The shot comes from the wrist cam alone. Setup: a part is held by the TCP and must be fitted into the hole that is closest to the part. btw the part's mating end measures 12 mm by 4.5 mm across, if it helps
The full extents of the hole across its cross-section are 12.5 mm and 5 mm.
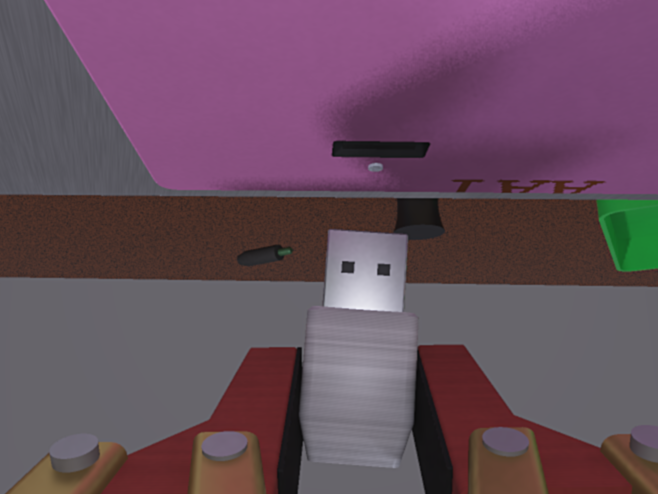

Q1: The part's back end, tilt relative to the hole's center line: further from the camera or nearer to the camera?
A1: Further
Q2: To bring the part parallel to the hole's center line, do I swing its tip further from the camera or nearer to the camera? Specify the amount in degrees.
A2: 4° further
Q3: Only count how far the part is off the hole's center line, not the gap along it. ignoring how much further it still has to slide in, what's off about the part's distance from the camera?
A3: it's too far
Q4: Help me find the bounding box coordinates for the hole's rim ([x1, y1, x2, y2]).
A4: [331, 140, 431, 158]
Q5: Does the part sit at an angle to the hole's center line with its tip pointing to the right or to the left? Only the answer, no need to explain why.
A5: Right
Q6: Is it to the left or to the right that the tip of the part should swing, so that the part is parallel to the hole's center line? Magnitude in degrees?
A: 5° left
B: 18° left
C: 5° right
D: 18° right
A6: A
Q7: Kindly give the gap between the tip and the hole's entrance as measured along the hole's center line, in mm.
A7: 6.3
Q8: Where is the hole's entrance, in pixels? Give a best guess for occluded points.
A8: (380, 149)
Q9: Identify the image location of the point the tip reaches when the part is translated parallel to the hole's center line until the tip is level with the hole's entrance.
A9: (366, 195)
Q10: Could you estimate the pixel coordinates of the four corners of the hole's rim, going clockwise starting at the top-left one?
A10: (333, 140), (431, 141), (424, 158), (331, 157)
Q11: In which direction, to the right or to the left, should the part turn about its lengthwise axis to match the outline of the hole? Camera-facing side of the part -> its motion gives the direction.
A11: Right
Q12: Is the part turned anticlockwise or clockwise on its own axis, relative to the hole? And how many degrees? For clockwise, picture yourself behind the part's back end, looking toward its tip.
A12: 4° anticlockwise
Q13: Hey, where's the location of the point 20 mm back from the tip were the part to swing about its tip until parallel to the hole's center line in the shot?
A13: (371, 366)
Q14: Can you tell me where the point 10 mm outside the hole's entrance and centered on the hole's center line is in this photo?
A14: (382, 223)
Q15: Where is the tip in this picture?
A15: (367, 234)
